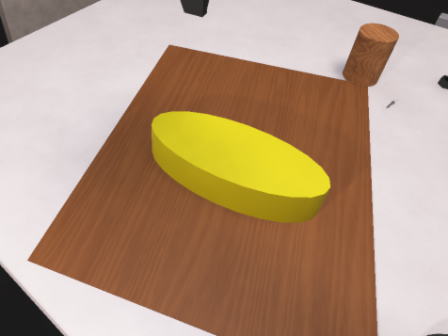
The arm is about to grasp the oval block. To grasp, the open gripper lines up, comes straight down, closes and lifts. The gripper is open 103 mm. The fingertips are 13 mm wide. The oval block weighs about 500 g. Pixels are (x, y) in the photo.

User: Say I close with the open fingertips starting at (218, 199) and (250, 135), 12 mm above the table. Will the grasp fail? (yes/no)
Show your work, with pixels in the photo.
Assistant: Way in: clear.
The fingers overlap it by 32 mm from their tips.
Width at the pads: 82 mm
Once gripped, the pads press on it head-on.
Weight: about 500 g
Center of mass: (231, 163), 3 mm horizontally from the middle of where it's gripped
The pads can hold that.
Answer: no
